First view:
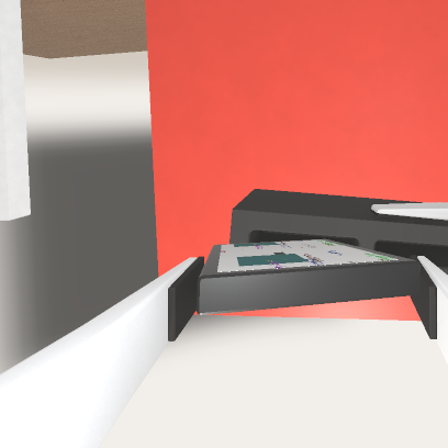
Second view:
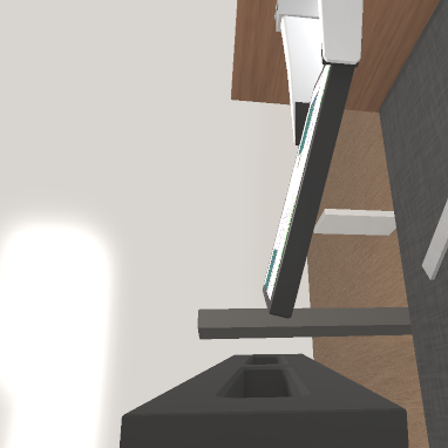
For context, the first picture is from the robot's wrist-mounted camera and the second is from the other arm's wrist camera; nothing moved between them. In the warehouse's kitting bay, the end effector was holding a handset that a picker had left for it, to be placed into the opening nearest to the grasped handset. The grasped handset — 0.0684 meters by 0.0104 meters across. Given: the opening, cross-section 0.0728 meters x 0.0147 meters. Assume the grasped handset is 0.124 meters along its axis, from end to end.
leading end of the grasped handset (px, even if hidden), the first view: (271, 250)
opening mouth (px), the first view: (303, 245)
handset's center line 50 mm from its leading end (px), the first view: (283, 259)
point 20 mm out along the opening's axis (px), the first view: (301, 255)
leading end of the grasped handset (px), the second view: (274, 303)
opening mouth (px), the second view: (266, 358)
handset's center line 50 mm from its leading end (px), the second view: (298, 207)
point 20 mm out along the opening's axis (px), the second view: (266, 313)
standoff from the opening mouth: 26.2 mm
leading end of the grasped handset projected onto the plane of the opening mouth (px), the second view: (274, 356)
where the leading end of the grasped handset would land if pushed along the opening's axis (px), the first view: (277, 237)

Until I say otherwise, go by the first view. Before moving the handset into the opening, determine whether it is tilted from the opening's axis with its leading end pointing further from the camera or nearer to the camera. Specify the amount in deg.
further, 17°

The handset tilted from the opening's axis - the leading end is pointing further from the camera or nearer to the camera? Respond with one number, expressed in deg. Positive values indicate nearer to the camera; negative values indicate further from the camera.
-17

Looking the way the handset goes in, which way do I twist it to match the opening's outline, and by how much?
Clockwise, 5°

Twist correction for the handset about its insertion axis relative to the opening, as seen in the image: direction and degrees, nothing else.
clockwise 5°

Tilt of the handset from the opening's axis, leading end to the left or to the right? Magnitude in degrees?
left, 10°

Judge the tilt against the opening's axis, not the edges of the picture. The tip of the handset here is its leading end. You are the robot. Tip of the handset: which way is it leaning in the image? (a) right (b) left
b

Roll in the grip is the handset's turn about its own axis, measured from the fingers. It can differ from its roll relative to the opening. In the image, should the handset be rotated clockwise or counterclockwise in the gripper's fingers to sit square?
clockwise

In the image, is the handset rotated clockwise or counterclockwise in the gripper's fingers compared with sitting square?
counterclockwise

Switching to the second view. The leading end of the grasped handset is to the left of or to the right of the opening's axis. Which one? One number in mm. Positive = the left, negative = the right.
-3.5

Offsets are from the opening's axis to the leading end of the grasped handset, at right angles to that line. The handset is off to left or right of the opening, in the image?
Right
